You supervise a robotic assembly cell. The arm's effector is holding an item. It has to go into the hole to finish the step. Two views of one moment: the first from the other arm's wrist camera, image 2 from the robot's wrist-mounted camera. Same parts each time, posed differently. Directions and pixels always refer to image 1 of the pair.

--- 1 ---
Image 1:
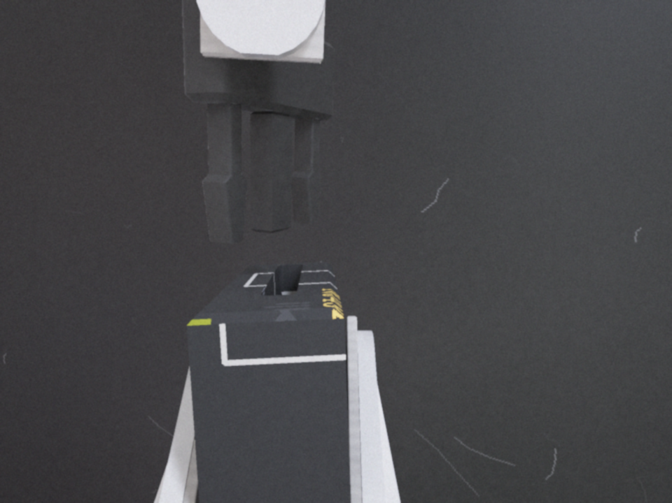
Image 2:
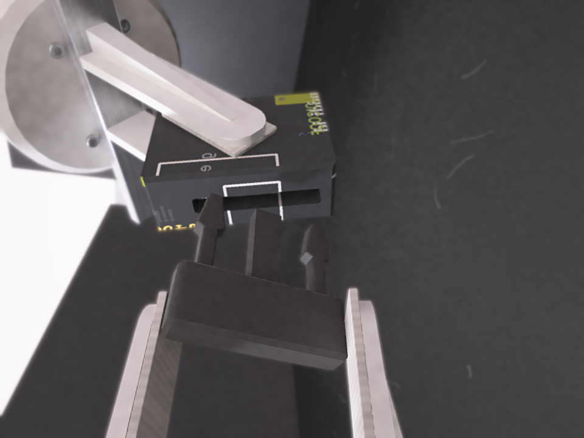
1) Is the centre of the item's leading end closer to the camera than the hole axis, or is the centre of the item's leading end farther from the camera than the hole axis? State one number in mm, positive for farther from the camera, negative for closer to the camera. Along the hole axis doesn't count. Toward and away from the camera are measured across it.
2.0
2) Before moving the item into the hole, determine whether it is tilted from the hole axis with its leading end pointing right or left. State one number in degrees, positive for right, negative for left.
-3
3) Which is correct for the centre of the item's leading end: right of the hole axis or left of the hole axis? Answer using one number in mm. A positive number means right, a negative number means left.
-2.1
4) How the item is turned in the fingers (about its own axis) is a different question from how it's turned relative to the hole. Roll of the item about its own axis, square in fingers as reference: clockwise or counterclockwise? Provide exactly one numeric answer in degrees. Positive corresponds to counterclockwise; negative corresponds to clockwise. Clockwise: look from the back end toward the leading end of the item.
-26
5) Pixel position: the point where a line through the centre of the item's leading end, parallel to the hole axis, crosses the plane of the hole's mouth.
(273, 276)

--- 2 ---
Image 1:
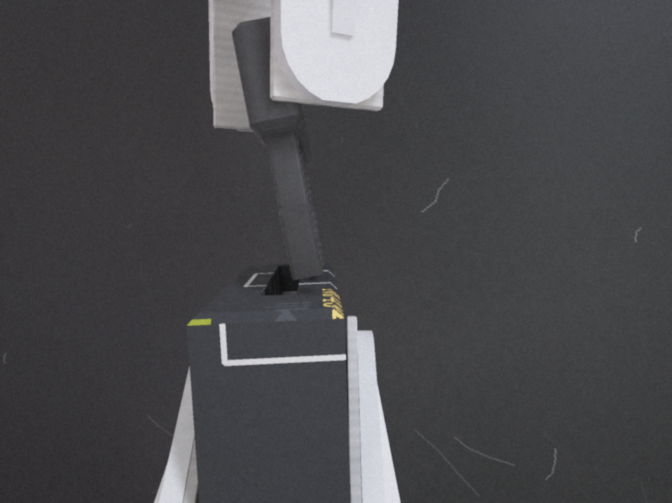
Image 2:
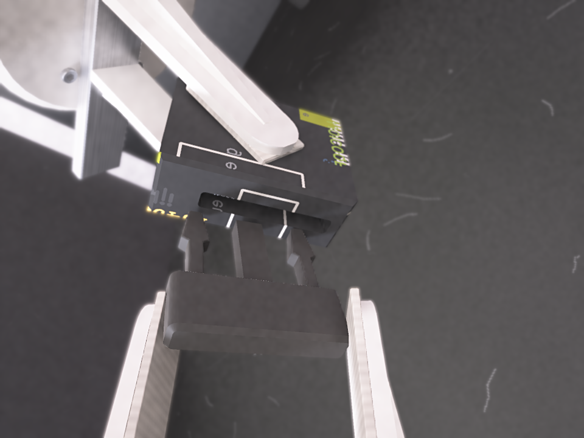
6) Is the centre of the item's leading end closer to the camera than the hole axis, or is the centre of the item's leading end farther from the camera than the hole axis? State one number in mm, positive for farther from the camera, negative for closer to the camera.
-4.1
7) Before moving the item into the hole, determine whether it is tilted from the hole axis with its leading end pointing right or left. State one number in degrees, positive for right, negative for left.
8
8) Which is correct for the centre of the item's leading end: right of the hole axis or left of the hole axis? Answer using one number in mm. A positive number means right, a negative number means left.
4.3
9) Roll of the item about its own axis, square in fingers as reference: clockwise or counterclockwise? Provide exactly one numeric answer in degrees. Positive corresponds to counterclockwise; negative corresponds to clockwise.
-23
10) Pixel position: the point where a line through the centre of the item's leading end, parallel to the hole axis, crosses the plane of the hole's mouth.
(311, 279)
